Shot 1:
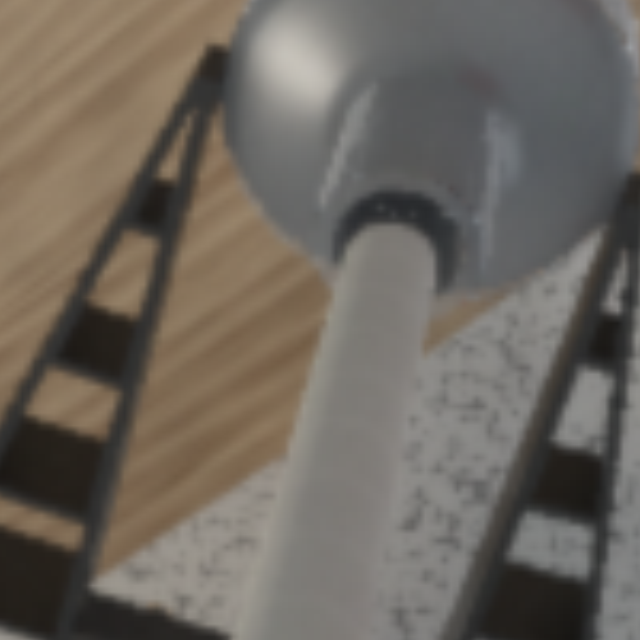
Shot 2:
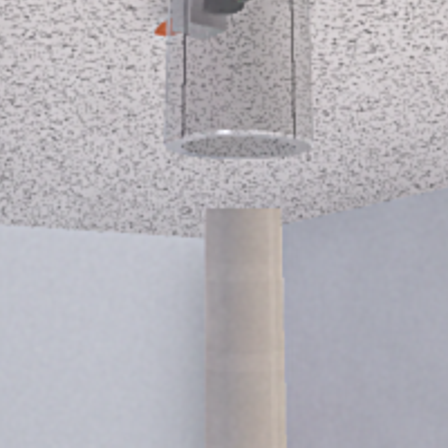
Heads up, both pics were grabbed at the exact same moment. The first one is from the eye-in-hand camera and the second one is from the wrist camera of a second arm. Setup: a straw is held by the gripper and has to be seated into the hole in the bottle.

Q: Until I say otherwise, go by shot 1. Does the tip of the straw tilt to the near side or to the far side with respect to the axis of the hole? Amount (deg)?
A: far side, 5°
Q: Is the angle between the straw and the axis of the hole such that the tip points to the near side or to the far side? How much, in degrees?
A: far side, 5°
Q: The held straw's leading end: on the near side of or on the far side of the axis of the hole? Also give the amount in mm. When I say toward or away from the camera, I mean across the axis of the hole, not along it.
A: near side, 2.0 mm
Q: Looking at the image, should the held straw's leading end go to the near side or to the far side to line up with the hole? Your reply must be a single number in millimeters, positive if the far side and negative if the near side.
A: 2.0
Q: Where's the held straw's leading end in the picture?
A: (390, 265)
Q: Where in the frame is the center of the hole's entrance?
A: (398, 248)
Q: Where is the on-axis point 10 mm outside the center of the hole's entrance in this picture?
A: (390, 286)
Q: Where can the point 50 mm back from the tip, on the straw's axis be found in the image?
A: (345, 455)
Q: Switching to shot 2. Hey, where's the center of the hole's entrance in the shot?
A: (238, 147)
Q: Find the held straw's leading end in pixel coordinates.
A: (243, 209)
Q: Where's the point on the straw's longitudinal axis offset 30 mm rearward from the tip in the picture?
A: (245, 444)
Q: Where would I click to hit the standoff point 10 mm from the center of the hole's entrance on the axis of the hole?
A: (238, 219)
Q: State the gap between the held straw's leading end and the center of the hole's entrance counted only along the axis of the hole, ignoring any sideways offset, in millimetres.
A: 8.3 mm
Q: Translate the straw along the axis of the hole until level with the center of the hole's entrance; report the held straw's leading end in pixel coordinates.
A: (243, 149)
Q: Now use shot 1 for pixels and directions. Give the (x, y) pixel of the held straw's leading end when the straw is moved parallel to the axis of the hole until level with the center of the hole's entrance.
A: (397, 234)
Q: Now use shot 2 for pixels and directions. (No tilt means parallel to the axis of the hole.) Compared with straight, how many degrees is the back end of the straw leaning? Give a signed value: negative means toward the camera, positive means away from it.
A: +5°
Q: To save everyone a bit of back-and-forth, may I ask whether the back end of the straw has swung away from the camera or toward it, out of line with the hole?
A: Away
